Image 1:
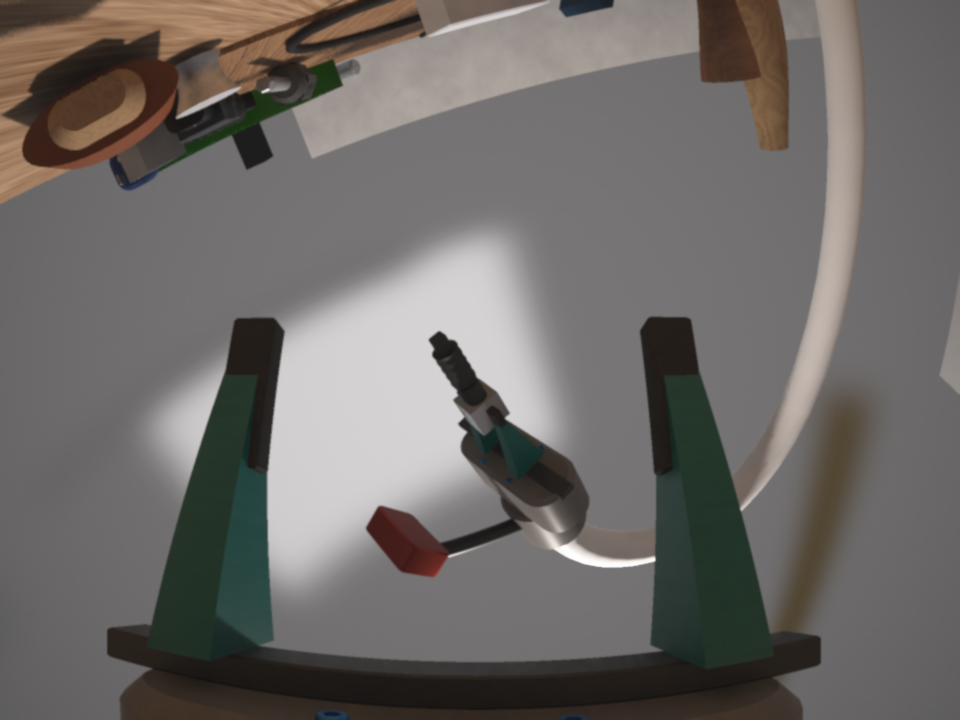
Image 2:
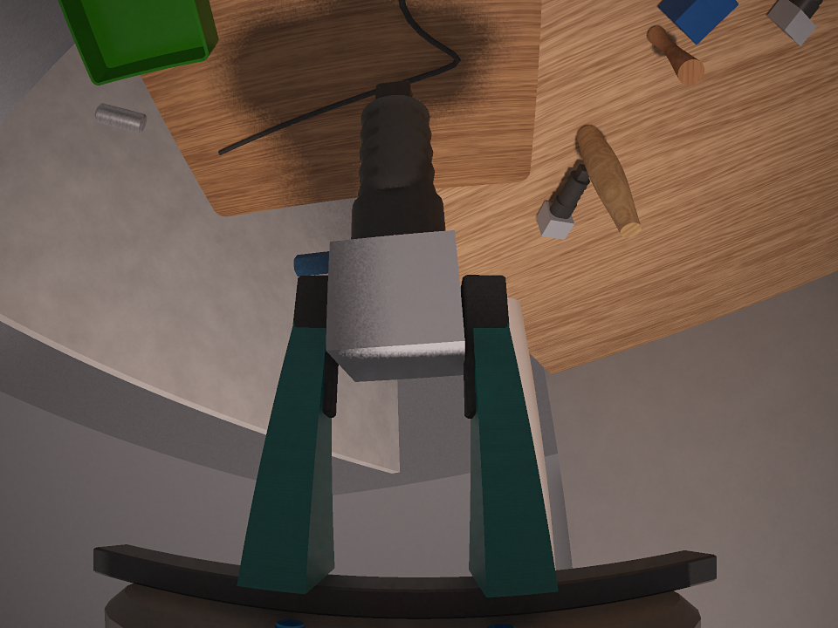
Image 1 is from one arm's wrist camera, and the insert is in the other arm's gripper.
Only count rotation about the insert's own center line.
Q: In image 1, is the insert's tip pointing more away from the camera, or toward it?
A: toward

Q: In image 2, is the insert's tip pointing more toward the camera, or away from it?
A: away

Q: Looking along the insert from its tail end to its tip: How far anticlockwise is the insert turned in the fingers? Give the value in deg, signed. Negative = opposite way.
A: 5
